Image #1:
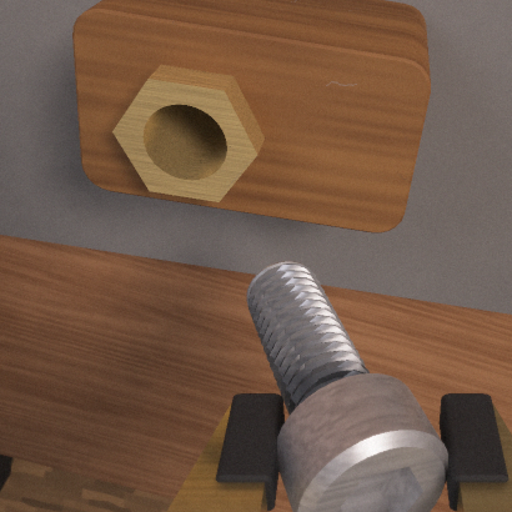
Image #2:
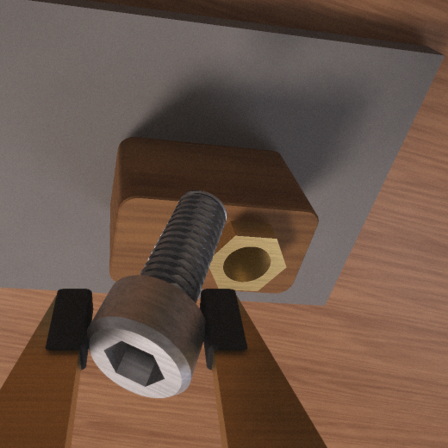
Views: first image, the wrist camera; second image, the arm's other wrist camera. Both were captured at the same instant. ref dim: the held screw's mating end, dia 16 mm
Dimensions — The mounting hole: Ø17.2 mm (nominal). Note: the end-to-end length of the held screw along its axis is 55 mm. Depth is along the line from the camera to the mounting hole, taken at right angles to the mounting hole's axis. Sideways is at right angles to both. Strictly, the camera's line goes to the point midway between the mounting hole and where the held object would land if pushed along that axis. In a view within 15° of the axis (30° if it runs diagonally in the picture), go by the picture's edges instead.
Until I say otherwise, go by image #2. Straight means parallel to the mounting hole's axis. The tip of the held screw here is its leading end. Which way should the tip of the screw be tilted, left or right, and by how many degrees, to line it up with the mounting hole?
Left, 24 degrees

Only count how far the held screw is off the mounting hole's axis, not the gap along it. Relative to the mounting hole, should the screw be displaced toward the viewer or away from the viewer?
Away from the viewer

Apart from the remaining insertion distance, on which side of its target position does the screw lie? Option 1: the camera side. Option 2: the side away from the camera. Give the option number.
1

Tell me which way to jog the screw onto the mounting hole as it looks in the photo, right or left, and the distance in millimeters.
Right, 9 millimeters

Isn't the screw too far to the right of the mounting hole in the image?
No
